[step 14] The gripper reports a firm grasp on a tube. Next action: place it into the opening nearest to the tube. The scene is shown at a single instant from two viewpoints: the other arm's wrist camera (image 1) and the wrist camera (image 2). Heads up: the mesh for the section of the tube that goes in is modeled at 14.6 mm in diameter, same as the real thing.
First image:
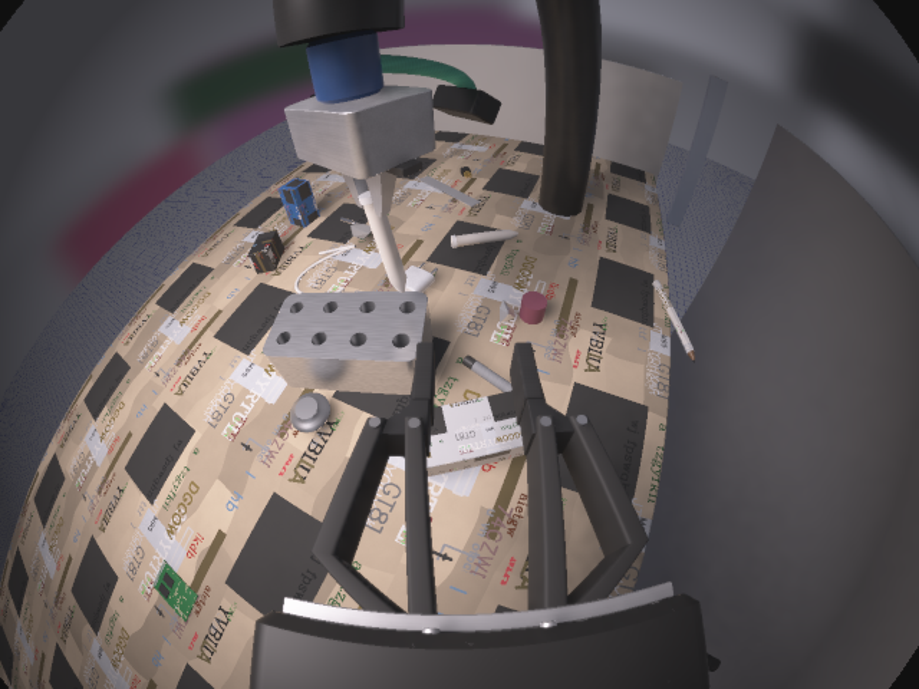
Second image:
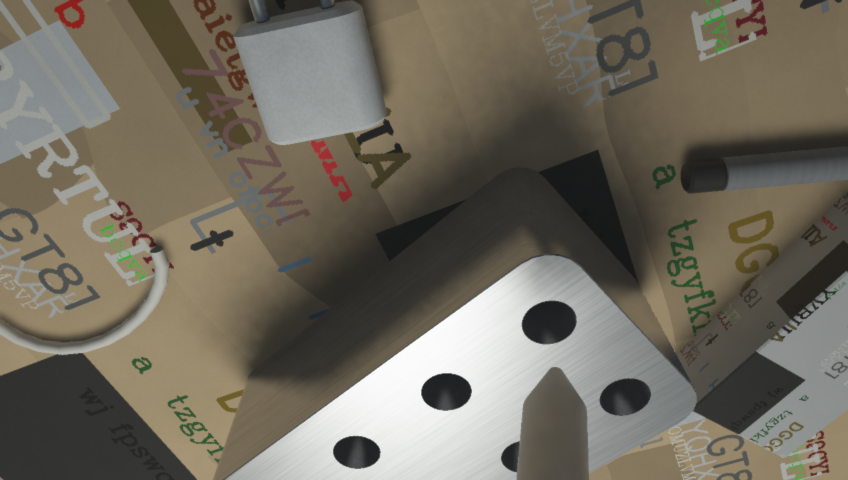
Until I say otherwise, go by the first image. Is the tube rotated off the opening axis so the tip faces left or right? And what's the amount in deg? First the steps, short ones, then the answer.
Tip at [402, 291]
50 mm back along its center line: [385, 241]
If it were straight, that would be at [393, 245]
The difference has a component of 7.3 px left
At about 1.31 px/mm, that's 7.3 / 1.31 = 5.6 mm
Its back end leans asin(5.6 / 50) = 6° that way, so its tip points right
So: 6° right
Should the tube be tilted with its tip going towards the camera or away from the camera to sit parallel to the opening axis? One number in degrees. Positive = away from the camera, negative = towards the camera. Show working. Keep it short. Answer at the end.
If it were straight, the tube would be seen about 47° from end-on
It's seen about 57° from end-on
Its back end leans 57 - 47 = 10° away from the camera, so its tip points towards the camera
So: 10
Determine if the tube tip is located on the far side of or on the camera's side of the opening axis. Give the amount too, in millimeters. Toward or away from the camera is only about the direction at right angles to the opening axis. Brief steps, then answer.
The first image: tip at [402, 291], opening at [407, 307]
The second image: tip at [555, 372], opening at [549, 323]
Let g be the gap along the axis, d the offset away from the first image's camera, and s the offset to the right in the first image
s ≈ -1.6 mm
In the first image it looks 14.0 mm out along the axis: 0.69 g + 0.72 d = 14.0
In the second image it looks 12.1 mm out along the axis: 0.63 g - 0.59 d - 0.51 s = 12.1
Solving: g = 19.0 mm, d = 1.2 mm
So: 1.2 mm to the far side
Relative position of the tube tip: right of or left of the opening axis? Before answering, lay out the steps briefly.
Tip at [402, 291], opening at [407, 307]
Gap along the axis ≈ 19.0 mm
Pushed straight in, it lands at [405, 306]
Its miss has a component of 1.7 px left
Scale that way ≈ 1.12 px/mm
Offset = 1.7 / 1.12 = 1.5 mm
So: left
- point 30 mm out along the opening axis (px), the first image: [402, 282]
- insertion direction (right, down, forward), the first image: [0.04, 0.58, 0.82]
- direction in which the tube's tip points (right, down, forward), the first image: [0.19, 0.67, 0.71]
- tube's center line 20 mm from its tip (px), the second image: [553, 433]
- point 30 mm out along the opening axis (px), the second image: [572, 402]
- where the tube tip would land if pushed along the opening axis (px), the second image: [542, 325]
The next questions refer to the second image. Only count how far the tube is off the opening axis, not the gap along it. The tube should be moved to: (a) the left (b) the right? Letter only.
b
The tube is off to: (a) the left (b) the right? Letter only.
a
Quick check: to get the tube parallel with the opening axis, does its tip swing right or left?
left
